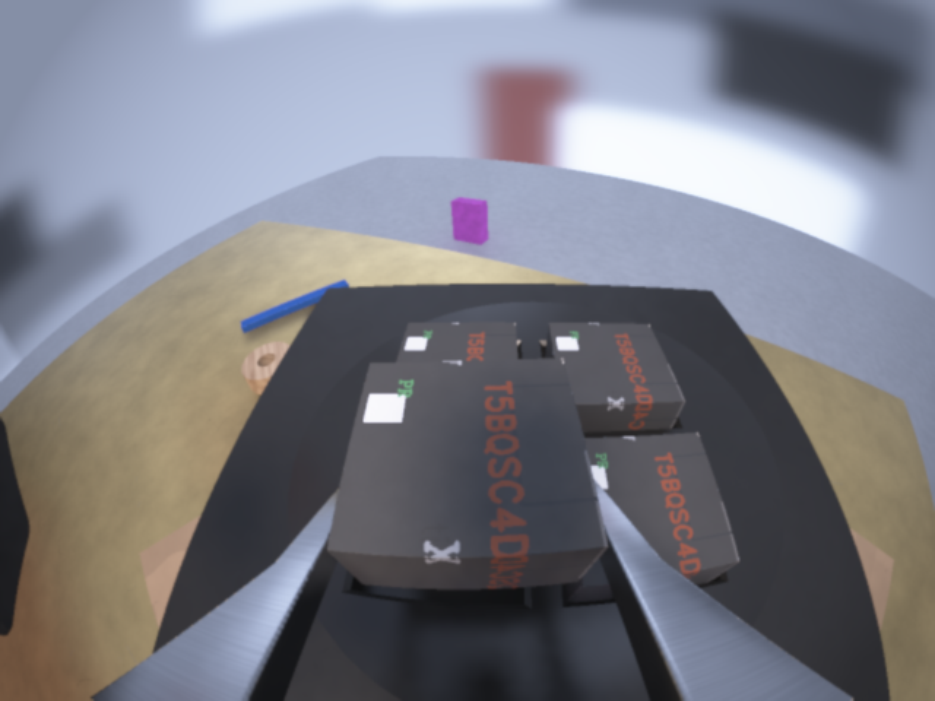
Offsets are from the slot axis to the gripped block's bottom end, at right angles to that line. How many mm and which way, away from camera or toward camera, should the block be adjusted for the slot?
6.0 mm away from the camera.
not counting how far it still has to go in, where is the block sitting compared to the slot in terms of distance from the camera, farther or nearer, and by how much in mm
nearer, 6.0 mm
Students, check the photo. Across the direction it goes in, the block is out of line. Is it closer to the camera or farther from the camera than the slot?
Closer
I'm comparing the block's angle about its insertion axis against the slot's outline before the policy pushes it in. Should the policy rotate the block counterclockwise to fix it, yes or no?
No.
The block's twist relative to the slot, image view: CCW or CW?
CCW
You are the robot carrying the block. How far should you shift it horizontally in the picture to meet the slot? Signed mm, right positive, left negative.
-10.1 mm
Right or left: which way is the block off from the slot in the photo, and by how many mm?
Right, 10.1 mm
